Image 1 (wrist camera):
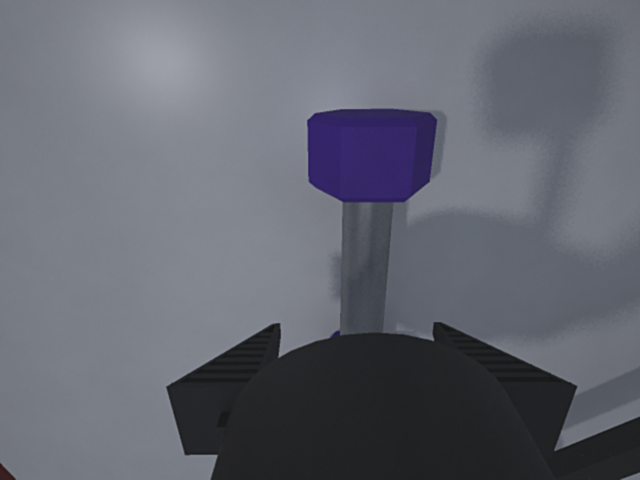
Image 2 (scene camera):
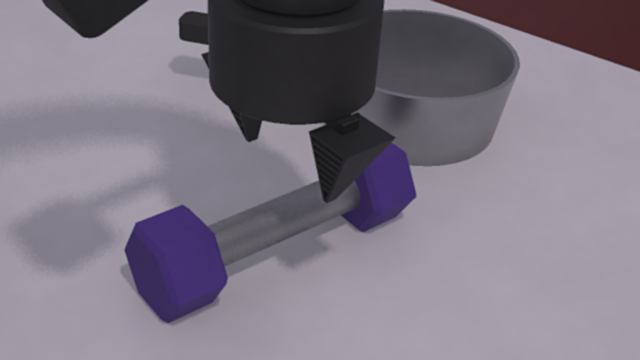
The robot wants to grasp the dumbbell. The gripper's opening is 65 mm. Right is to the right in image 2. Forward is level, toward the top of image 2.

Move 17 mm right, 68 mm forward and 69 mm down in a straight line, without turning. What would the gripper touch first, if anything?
The dumbbell
